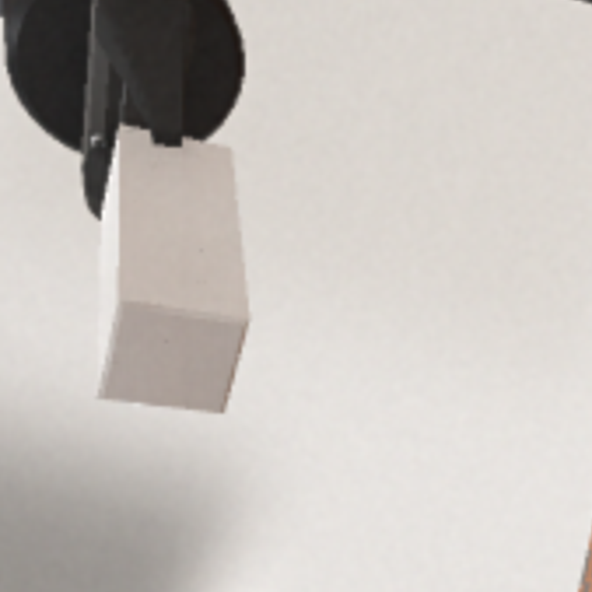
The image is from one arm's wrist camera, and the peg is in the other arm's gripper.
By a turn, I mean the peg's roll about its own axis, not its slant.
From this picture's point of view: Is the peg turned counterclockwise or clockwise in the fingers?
clockwise
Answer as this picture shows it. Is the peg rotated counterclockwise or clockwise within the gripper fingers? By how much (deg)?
5° clockwise
